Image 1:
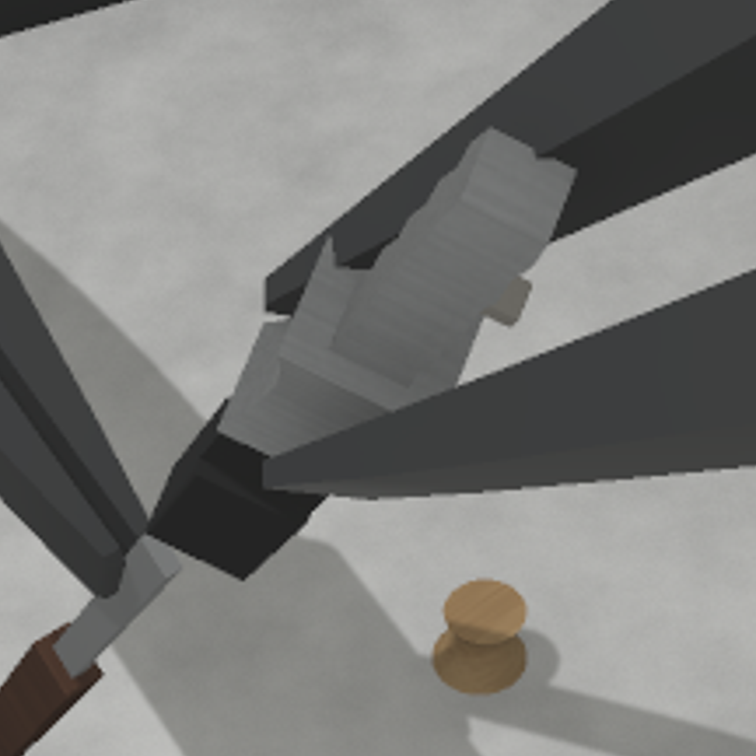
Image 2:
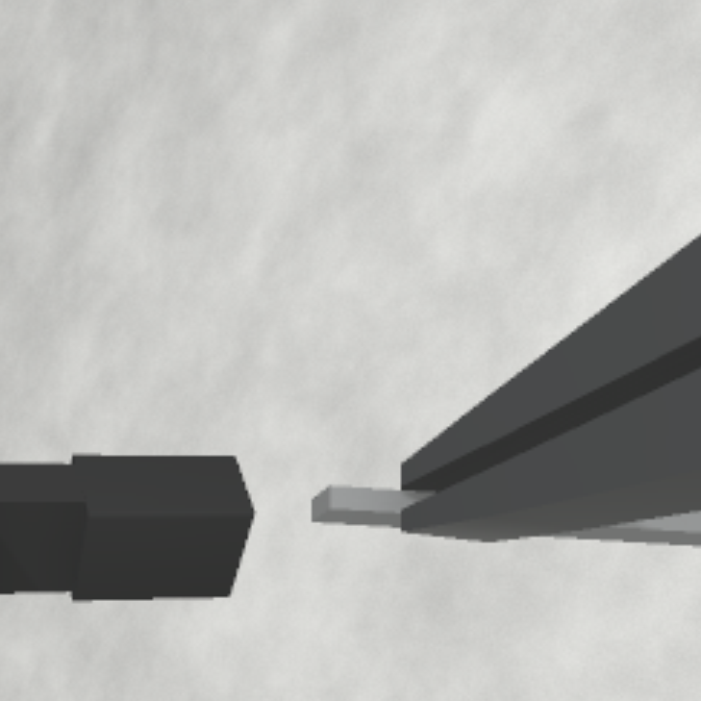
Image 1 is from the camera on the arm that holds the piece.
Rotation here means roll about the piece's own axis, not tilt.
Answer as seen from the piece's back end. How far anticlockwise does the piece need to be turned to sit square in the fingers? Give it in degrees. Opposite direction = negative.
24
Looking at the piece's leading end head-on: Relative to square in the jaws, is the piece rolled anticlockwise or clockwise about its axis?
Anticlockwise
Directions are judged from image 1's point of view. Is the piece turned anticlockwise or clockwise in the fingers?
Clockwise
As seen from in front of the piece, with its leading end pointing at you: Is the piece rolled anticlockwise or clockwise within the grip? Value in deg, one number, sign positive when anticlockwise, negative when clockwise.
24
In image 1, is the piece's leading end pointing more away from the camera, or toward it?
Away
